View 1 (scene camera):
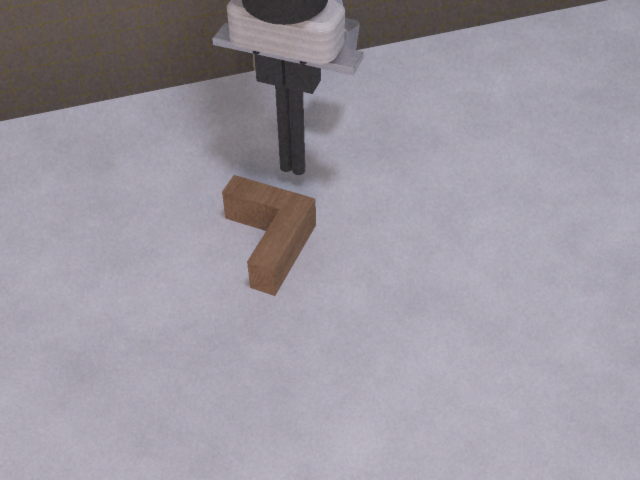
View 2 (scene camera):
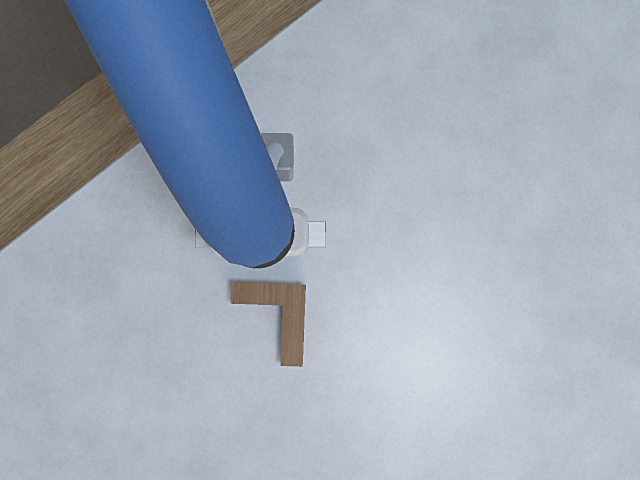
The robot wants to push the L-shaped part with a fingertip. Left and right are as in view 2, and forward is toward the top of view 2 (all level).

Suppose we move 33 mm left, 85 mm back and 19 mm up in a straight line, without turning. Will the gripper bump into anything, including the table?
Yes.
